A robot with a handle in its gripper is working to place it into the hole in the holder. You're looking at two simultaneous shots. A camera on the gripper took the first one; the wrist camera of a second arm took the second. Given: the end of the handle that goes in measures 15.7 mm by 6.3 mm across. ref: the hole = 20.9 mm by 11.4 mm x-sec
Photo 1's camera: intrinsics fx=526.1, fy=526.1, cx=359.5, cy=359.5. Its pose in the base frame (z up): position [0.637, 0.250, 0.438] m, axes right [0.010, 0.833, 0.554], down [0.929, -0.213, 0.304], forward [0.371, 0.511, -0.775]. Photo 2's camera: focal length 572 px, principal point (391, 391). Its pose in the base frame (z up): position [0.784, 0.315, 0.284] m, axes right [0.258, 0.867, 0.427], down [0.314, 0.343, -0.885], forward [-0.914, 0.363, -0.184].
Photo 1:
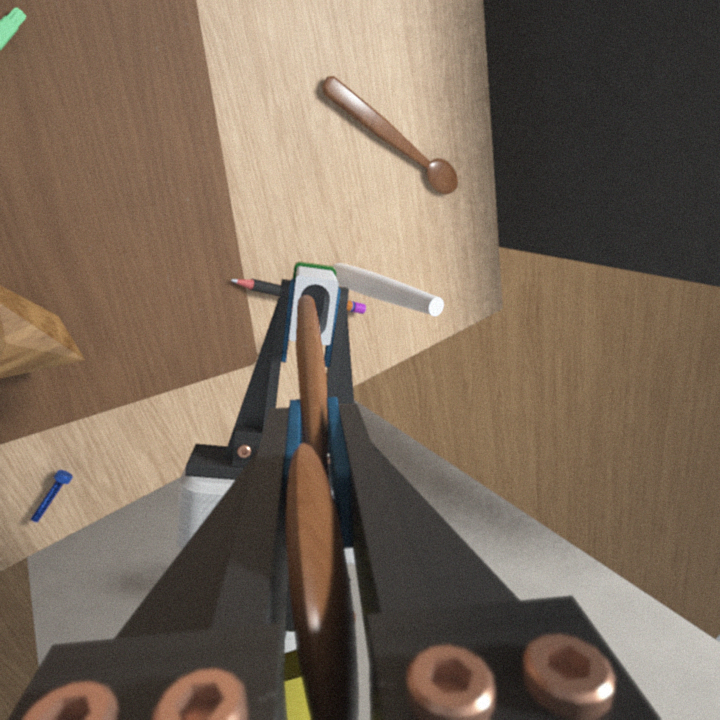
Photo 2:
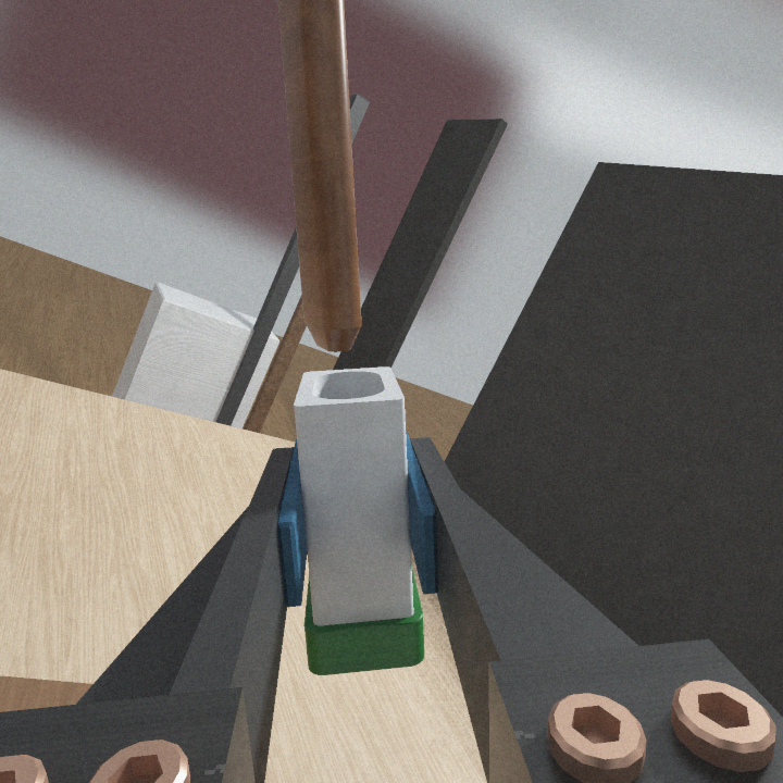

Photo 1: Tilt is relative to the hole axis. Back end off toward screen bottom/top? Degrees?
Toward screen bottom, 2°
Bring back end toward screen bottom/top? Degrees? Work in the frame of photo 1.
Toward screen top, 2°
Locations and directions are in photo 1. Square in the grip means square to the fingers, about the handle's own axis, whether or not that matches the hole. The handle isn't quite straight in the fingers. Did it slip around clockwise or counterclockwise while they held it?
It slipped around counterclockwise, 9 degrees.
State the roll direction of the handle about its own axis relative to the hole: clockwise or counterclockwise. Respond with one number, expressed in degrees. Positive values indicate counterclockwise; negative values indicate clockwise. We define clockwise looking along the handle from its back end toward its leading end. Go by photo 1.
+19
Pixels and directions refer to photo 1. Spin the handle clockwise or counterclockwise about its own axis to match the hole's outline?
clockwise
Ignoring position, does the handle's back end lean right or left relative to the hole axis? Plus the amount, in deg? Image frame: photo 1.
0°
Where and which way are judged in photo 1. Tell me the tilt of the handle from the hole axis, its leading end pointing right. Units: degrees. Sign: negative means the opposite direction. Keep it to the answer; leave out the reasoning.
0
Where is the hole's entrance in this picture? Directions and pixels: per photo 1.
(313, 311)
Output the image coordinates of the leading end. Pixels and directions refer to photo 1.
(308, 313)
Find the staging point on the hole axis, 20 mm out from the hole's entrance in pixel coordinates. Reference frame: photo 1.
(314, 321)
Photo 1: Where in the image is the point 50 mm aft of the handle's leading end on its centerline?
(310, 352)
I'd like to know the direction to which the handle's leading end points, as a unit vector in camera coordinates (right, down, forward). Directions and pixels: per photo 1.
[-0.10, -0.30, 0.95]
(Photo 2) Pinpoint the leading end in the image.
(333, 346)
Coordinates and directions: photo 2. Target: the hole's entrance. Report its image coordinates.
(348, 383)
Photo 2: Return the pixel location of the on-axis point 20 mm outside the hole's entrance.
(340, 260)
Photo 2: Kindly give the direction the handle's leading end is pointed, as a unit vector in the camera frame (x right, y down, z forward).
[0.04, 0.96, 0.27]
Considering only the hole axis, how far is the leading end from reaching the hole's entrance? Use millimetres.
6.3 mm
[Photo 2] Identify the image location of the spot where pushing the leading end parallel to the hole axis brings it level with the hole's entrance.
(336, 384)
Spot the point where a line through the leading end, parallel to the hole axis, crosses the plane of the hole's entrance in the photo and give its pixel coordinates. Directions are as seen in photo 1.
(308, 310)
